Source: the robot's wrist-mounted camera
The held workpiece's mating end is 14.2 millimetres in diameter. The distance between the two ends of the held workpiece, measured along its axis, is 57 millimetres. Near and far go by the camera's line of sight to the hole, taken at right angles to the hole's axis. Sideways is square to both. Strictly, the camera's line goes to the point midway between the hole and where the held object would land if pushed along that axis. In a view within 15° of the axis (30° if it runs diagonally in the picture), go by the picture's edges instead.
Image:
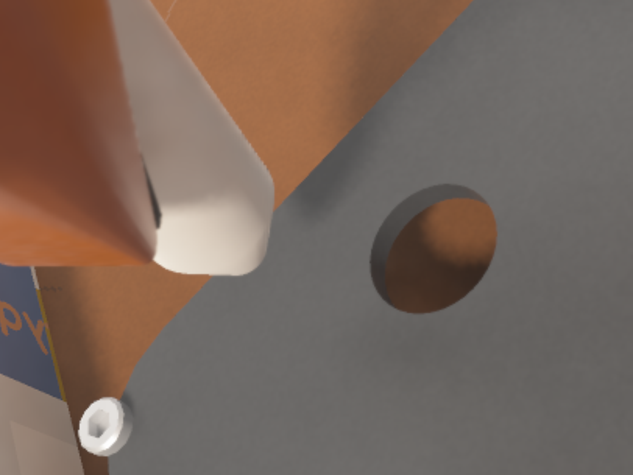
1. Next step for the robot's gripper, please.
Tilt the held workpiece's tail end 10 deg toward the bottom of the picture and 6 deg further from the camera, pivoting on its tip. Shift the held workpiece 13.0 mm toward the top of the picture and 8.3 mm nearer to the camera. Then slide it straight in.
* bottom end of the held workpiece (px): (242, 252)
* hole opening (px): (431, 247)
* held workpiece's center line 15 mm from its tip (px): (177, 173)
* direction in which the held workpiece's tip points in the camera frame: [0.28, 0.43, 0.86]
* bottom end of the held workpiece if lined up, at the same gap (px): (368, 189)
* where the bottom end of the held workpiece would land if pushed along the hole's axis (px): (313, 302)
